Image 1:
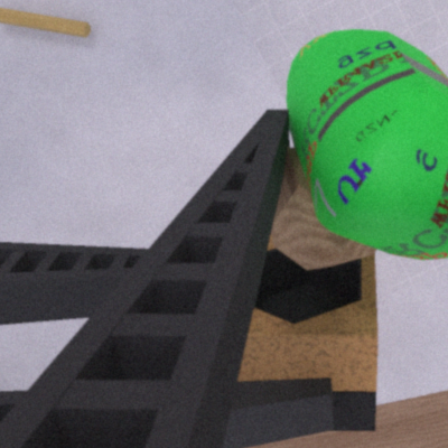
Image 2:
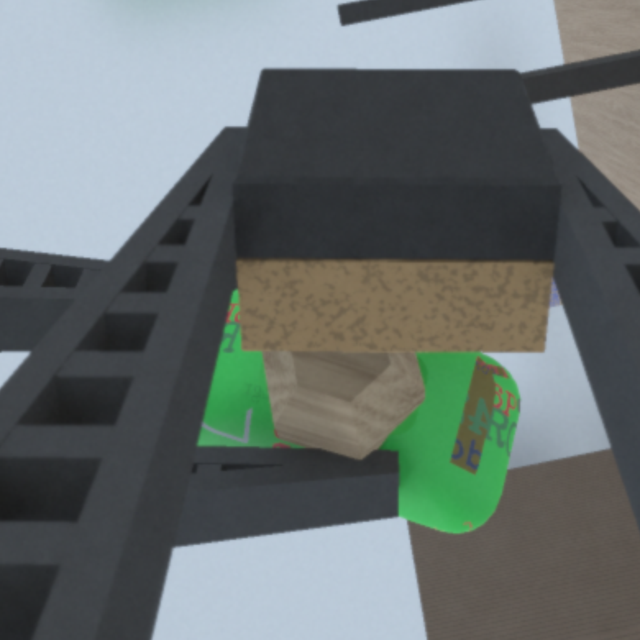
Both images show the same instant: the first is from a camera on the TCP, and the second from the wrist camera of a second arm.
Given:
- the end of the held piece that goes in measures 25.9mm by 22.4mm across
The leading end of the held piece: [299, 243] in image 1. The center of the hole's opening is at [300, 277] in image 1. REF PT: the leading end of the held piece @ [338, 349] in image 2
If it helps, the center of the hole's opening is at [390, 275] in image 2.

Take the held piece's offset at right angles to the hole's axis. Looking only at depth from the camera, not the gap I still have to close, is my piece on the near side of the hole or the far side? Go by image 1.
It's on the near side.
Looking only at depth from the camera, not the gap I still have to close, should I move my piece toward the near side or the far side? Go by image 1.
Toward the far side.
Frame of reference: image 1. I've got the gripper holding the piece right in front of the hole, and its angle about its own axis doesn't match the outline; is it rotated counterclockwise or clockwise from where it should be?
It's rotated 18° counterclockwise from where it should be.
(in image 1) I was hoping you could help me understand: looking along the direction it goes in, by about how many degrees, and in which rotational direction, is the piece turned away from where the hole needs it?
18° counterclockwise
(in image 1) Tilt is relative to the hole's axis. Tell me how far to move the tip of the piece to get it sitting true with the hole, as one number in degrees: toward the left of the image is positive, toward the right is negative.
-33°
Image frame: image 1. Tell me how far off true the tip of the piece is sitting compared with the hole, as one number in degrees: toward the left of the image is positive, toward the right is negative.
33°
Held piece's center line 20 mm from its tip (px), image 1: [355, 166]
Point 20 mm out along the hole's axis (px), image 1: [299, 194]
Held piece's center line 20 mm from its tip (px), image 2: [344, 389]
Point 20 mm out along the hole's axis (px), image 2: [387, 391]
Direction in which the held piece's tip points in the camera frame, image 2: [-0.03, -0.54, -0.84]
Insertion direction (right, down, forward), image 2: [0.00, -0.91, -0.41]
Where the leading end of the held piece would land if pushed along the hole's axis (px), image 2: [338, 273]
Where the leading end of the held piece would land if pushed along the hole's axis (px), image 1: [300, 298]
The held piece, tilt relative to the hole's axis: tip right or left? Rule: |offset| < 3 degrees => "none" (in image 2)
none
